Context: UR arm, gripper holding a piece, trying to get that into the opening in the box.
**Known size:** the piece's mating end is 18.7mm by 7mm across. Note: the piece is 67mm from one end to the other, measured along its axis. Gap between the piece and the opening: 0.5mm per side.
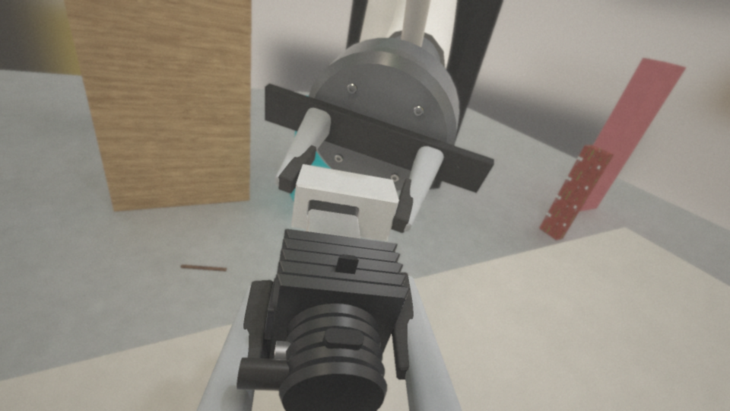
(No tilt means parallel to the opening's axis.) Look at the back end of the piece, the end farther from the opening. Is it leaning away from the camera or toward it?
Away

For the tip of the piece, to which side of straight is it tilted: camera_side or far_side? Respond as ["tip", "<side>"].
["tip", "camera_side"]

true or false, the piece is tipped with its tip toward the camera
true

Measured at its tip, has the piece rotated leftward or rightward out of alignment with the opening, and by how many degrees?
Leftward, 3°

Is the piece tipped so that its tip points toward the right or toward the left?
Its tip points toward the left.

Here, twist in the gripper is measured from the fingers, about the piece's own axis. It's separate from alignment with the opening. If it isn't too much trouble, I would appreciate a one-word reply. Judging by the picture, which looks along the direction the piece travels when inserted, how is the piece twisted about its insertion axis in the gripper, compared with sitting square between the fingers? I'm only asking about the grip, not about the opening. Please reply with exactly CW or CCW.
CW

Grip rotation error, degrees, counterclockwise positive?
-15°

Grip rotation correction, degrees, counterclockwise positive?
+15°
